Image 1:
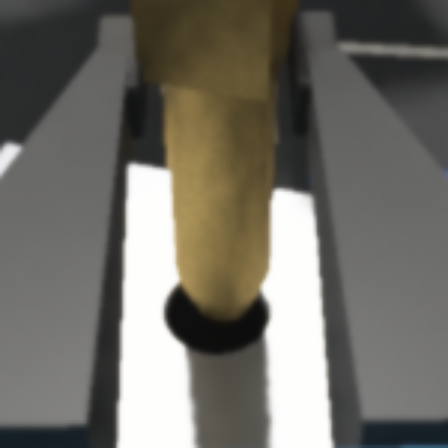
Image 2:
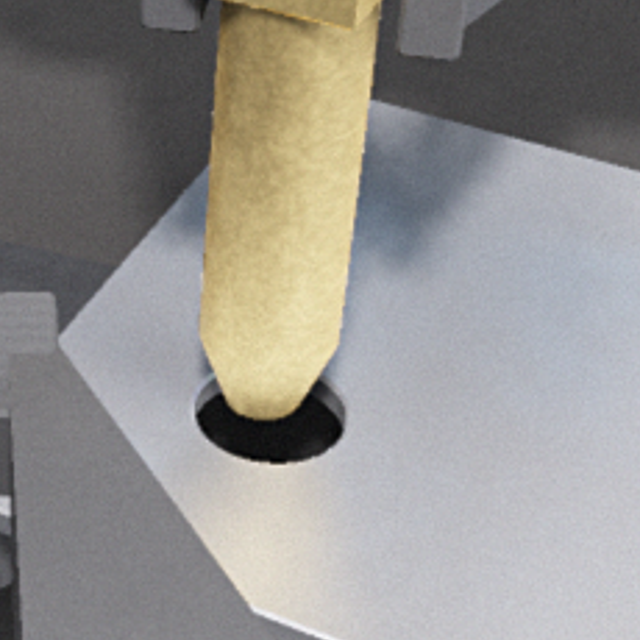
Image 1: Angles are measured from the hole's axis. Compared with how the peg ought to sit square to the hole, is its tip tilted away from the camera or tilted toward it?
Away from the camera
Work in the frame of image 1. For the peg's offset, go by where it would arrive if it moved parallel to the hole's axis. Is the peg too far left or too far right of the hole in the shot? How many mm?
Right, 1 mm
